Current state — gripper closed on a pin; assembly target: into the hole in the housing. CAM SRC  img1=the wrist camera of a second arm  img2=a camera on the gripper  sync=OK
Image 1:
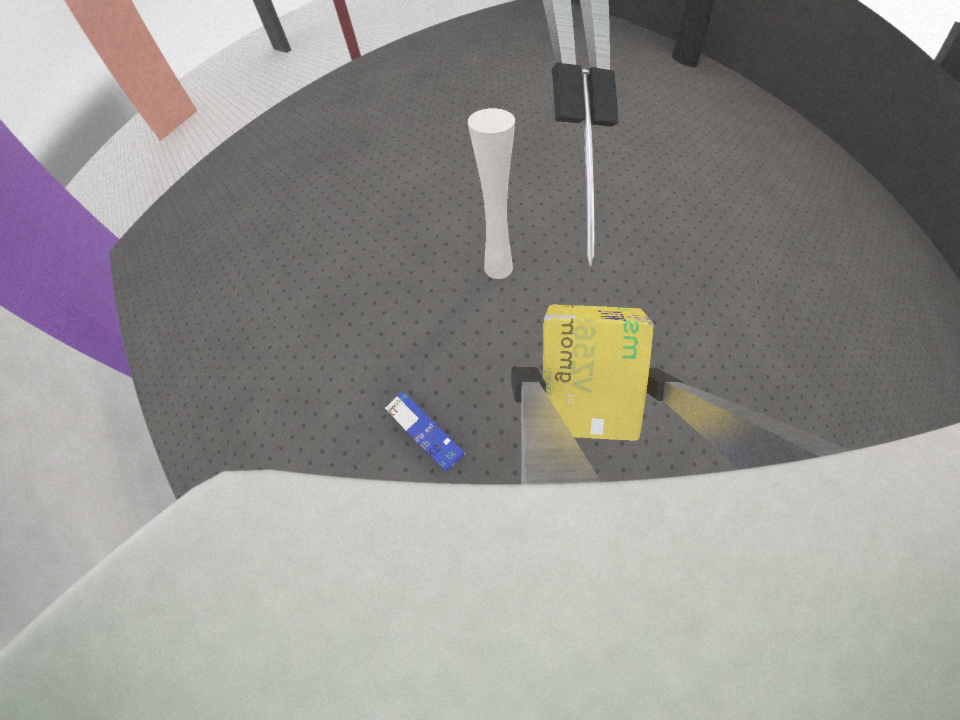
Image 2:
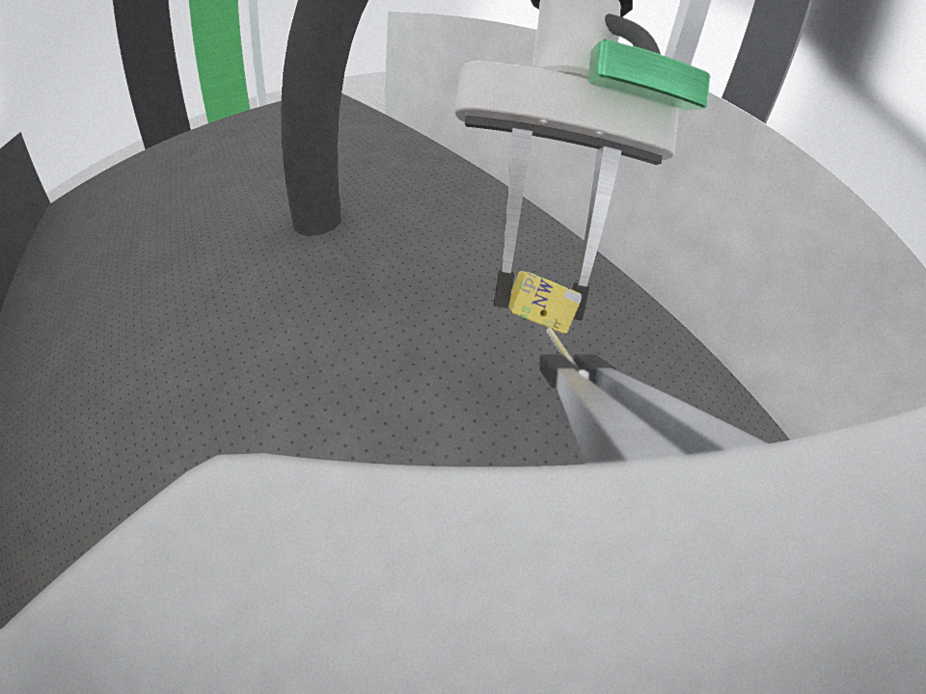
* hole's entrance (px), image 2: [543, 313]
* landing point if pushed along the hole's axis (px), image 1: [589, 305]
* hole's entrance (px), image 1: [596, 309]
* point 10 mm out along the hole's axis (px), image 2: [546, 315]
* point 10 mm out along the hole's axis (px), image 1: [597, 282]
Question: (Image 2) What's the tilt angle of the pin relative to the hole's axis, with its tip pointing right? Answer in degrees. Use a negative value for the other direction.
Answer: +1
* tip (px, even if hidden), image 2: [548, 329]
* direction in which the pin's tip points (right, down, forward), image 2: [0.07, -0.28, 0.96]
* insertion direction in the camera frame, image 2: [0.05, -0.23, 0.97]
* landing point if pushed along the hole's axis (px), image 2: [543, 324]
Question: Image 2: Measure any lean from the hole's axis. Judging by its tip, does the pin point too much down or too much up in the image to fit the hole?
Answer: up
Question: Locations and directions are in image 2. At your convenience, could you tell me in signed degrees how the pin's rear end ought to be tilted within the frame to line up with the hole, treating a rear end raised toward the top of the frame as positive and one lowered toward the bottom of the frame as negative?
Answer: +3°
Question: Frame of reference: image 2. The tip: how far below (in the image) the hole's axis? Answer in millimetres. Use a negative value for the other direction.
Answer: +6.6
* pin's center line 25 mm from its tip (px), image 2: [555, 340]
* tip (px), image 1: [590, 266]
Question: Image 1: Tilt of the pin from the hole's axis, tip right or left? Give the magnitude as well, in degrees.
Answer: 0 degrees
